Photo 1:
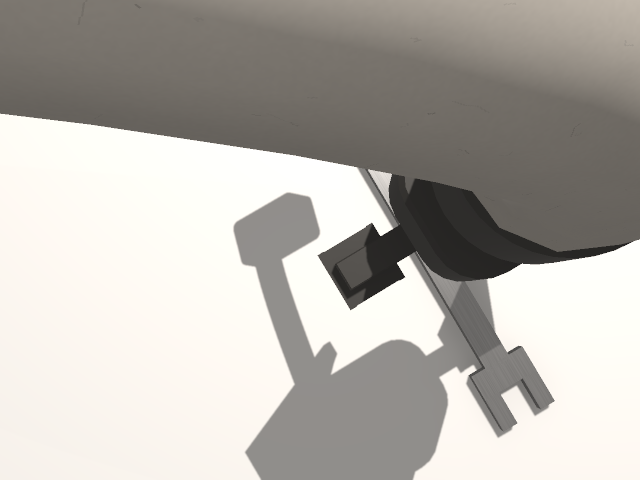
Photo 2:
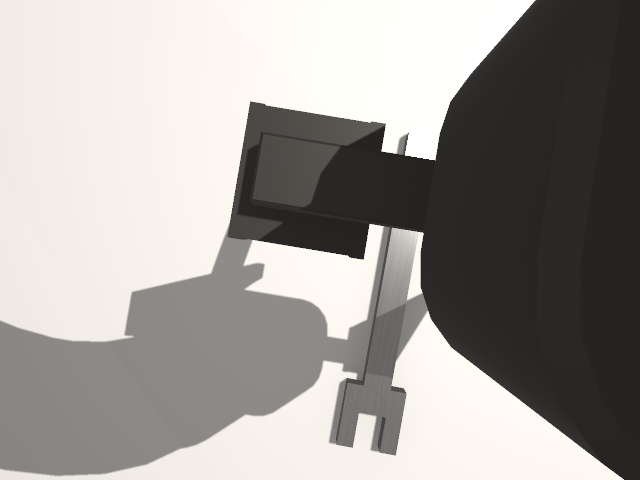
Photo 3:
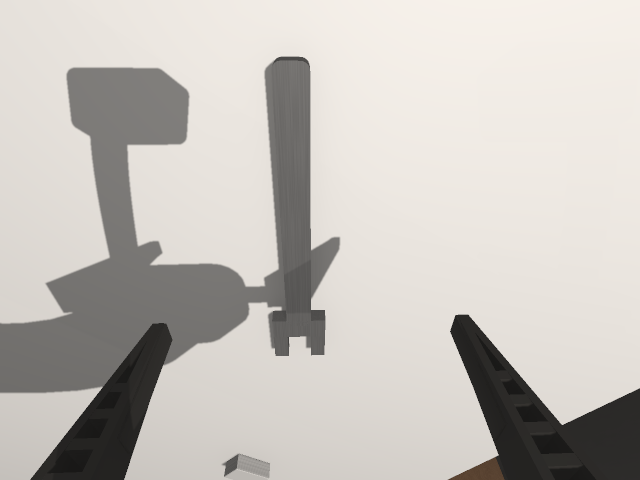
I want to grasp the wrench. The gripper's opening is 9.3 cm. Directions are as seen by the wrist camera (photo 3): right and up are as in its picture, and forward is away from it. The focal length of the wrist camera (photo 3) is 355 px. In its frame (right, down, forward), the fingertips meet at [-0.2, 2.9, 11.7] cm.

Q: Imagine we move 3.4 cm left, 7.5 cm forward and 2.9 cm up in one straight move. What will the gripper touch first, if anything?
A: Nothing

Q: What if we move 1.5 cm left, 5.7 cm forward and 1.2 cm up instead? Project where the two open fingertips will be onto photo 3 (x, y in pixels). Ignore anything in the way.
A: [188, 277] and [378, 272]

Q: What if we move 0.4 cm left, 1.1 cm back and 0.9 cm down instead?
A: [141, 369] and [452, 359]
